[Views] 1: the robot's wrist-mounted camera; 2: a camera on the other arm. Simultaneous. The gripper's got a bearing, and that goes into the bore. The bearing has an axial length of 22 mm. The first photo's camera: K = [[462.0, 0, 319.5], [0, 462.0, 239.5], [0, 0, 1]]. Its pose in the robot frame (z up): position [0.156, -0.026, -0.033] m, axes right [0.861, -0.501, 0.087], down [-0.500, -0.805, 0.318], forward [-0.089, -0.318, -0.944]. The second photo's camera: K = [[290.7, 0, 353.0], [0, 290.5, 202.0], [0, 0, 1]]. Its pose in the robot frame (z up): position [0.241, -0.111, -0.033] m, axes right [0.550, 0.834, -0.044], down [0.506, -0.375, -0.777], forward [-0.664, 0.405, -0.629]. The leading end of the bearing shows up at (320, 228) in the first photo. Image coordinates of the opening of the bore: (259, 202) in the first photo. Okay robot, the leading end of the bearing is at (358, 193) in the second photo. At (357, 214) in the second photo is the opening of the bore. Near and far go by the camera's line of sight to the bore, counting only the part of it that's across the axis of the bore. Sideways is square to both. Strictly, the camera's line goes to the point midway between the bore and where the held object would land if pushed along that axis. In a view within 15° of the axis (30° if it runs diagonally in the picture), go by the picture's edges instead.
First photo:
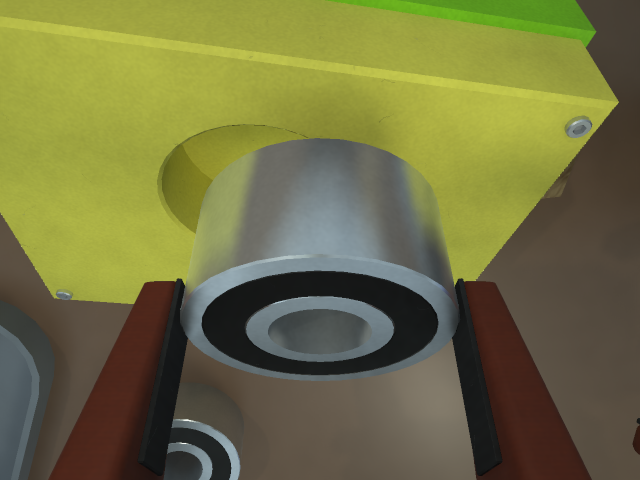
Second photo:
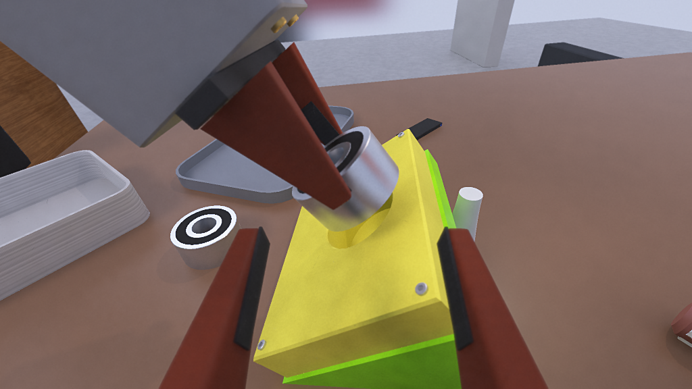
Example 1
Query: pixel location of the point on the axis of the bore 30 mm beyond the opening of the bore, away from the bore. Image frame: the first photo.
(247, 316)

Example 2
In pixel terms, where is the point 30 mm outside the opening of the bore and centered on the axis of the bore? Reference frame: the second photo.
(321, 177)

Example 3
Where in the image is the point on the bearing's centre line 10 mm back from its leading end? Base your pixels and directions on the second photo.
(345, 179)

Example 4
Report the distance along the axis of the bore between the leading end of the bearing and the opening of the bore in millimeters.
18.1 mm

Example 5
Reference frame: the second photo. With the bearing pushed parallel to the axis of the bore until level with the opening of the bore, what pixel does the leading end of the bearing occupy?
(380, 217)

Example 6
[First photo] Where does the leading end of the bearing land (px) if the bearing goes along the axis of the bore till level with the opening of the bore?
(320, 161)

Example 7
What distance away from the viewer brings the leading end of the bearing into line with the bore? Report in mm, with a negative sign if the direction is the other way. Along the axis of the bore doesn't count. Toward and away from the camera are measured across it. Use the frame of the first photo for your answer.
+14.6

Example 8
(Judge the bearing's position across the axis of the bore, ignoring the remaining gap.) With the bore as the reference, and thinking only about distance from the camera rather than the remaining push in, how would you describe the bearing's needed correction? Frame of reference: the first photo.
Further from the camera
